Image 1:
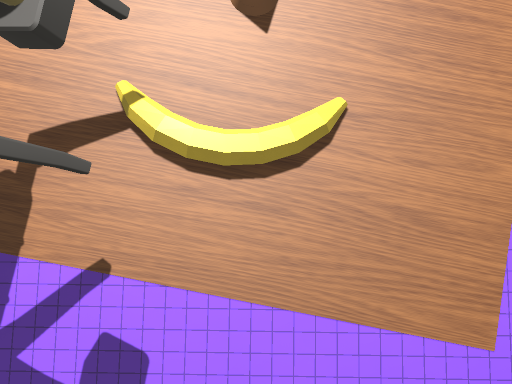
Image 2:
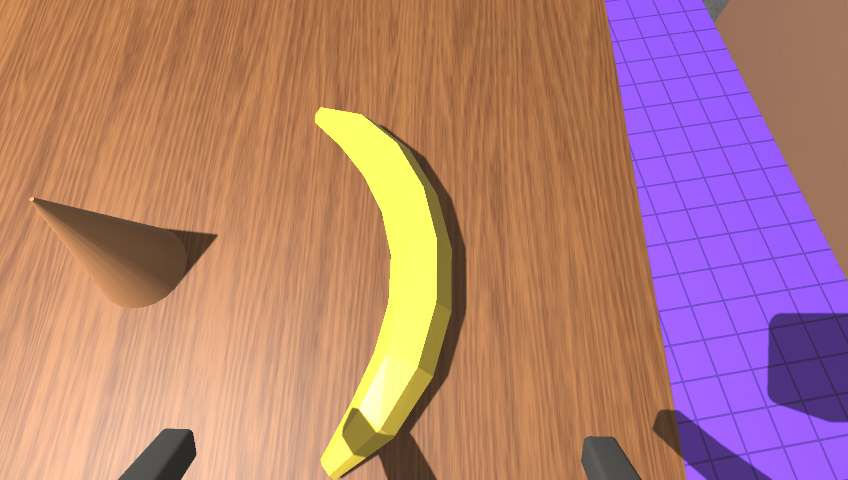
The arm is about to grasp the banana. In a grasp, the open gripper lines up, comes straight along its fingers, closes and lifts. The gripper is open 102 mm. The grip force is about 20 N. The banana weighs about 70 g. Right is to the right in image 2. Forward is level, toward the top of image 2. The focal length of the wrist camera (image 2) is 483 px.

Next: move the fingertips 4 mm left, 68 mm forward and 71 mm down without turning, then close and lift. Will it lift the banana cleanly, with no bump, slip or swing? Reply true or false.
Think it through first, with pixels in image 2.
Open fingertips: (282, 278) and (507, 282)
Their height above the table: 9 mm
Way in: clear.
The fingers overlap it by 23 mm from their tips.
Width at the pads: 28 mm
Once gripped, the pads press on it about 5° from head-on.
Weight: about 70 g
Center of mass: (396, 255)
The pads can hold that.
Answer: true
